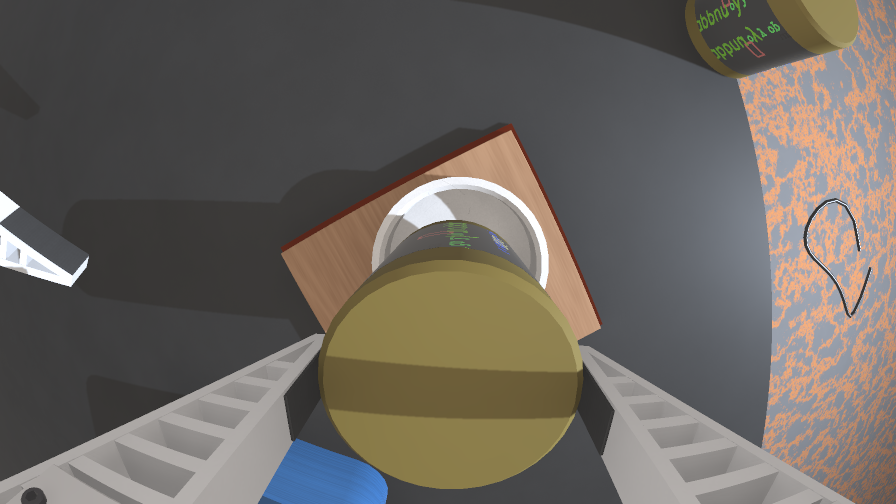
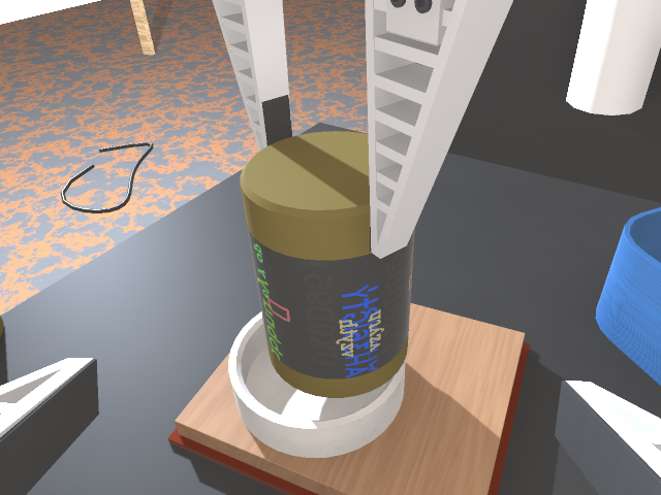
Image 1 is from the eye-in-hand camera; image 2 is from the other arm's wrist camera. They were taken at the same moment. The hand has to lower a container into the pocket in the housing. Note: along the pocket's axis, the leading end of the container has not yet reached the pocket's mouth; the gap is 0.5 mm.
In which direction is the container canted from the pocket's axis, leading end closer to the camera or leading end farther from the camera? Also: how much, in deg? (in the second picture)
0°
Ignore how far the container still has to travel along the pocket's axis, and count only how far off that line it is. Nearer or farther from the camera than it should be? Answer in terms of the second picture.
farther
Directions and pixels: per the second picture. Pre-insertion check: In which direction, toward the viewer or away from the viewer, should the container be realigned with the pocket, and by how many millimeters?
Toward the viewer, 4 mm
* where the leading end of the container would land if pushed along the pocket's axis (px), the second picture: [338, 344]
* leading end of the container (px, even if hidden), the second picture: [338, 344]
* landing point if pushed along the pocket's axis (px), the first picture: [454, 289]
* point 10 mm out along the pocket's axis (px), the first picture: [460, 272]
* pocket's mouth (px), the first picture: [460, 267]
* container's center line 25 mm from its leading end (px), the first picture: [453, 307]
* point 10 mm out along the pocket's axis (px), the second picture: [315, 337]
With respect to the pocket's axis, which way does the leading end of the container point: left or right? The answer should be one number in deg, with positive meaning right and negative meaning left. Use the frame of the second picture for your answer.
0
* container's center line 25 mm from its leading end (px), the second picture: [335, 304]
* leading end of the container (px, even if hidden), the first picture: [454, 289]
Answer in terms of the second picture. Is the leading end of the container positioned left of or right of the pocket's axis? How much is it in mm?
10 mm right
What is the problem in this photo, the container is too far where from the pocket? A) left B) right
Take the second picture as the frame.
B
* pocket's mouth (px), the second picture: [316, 352]
